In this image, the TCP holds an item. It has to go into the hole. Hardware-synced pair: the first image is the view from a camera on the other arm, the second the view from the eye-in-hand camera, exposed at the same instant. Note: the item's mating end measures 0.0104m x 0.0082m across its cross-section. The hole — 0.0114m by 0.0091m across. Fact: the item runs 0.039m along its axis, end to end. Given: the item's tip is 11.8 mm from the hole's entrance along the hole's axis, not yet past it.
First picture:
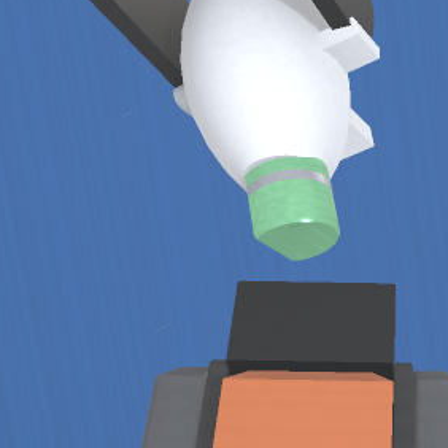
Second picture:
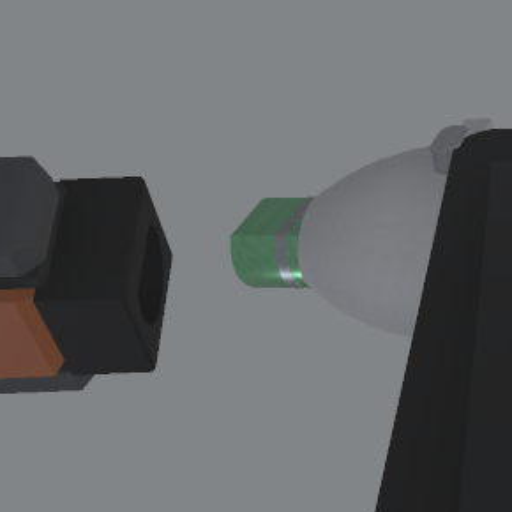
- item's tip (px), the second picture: [251, 239]

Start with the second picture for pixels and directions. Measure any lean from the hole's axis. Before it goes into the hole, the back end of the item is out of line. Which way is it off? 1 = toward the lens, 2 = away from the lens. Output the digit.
1
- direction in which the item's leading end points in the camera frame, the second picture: [-0.96, 0.03, 0.27]
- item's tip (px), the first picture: [296, 242]

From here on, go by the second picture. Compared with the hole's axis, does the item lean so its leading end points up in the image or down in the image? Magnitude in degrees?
up, 2°

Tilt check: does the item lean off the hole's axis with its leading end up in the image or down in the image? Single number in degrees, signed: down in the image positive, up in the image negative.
-2

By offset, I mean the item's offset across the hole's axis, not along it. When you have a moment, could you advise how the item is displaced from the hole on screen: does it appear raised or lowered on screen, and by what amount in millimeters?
Raised, 3.4 mm

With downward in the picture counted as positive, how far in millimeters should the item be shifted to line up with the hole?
+3.4 mm

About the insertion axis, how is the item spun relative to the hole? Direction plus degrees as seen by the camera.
CW 26°
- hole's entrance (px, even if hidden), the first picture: [321, 322]
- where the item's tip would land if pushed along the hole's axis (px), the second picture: [144, 244]
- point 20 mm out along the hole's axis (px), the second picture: [329, 267]
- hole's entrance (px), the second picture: [150, 274]

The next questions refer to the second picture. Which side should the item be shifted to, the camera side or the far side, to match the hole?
The far side, 2.4 mm.
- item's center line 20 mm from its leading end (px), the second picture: [421, 240]
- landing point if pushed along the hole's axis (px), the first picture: [286, 328]
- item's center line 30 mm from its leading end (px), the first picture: [260, 37]
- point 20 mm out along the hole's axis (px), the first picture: [333, 180]

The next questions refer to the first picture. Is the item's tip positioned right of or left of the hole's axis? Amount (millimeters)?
left, 3.6 mm

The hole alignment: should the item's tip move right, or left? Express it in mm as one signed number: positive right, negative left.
3.6

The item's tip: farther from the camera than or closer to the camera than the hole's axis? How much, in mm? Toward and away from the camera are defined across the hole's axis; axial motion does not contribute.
farther, 2.0 mm
